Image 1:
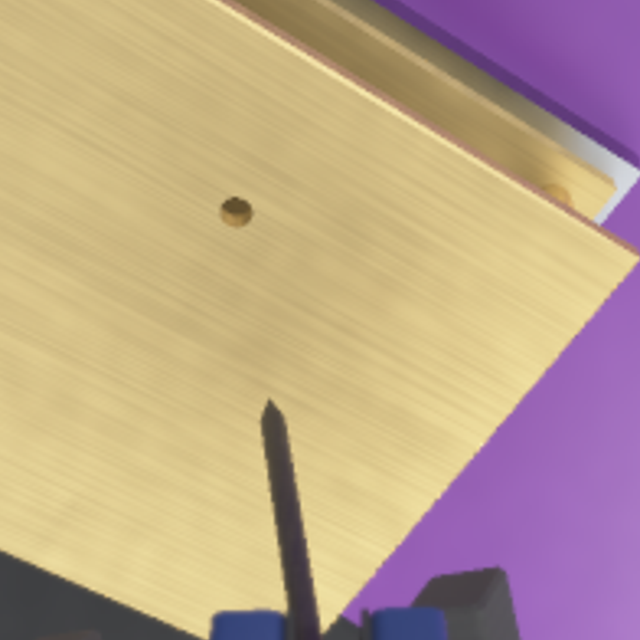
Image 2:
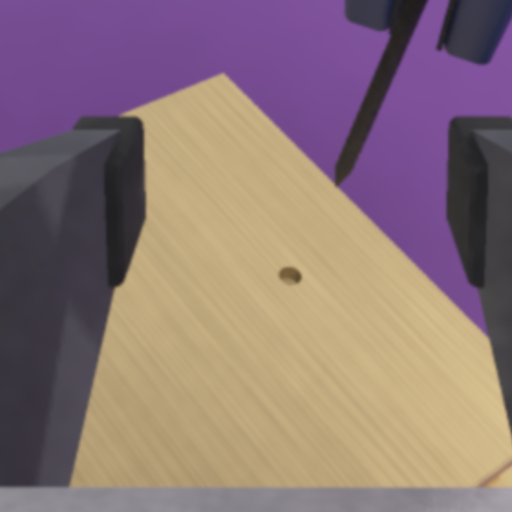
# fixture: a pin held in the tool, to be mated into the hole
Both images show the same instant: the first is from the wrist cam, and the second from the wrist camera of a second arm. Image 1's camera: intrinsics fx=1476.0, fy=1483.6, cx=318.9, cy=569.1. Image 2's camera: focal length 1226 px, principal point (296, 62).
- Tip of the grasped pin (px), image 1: (269, 400)
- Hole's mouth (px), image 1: (236, 212)
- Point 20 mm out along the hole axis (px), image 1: (228, 311)
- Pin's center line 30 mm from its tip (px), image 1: (302, 609)
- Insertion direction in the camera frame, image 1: [-0.01, -0.65, 0.76]
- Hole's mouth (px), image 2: (290, 275)
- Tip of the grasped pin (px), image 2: (336, 186)
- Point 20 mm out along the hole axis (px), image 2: (312, 183)
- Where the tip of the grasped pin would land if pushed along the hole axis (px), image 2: (303, 312)
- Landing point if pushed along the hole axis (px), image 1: (274, 259)
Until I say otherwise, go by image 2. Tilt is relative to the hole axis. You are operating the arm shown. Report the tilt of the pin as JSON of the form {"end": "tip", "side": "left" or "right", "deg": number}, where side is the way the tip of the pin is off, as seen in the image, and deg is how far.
{"end": "tip", "side": "left", "deg": 6}
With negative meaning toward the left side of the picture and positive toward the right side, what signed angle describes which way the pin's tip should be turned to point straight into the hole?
+6°
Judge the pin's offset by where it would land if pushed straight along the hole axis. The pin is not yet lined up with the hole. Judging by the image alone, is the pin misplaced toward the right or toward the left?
Toward the right
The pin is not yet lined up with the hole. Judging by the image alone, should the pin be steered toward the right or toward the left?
Toward the left
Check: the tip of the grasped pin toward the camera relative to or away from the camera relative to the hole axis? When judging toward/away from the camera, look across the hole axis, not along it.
Toward
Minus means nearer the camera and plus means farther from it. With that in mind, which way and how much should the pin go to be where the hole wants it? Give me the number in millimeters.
+6 mm
